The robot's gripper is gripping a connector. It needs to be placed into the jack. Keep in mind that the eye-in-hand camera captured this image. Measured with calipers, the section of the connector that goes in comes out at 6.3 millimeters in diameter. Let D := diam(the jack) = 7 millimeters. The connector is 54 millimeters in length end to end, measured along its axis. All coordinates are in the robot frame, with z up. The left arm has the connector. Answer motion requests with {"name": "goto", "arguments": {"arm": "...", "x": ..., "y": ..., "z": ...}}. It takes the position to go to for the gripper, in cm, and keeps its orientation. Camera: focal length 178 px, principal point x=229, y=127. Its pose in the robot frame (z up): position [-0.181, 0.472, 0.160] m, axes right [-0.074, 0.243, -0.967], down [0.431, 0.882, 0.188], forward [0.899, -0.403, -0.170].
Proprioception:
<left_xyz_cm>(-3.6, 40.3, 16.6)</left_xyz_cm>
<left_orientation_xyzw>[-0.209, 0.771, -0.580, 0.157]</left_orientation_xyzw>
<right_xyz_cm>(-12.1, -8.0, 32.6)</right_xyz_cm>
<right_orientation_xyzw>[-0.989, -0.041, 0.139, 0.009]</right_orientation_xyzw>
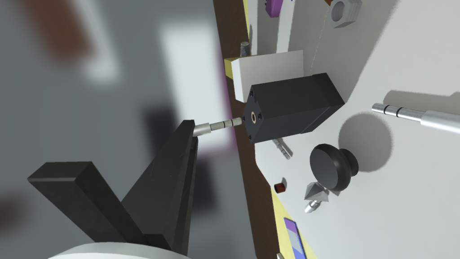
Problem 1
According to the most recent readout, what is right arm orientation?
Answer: [-0.989, -0.041, 0.139, 0.009]
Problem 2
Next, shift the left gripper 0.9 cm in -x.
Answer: {"name": "goto", "arguments": {"arm": "left", "x": -4.5, "y": 40.3, "z": 16.6}}
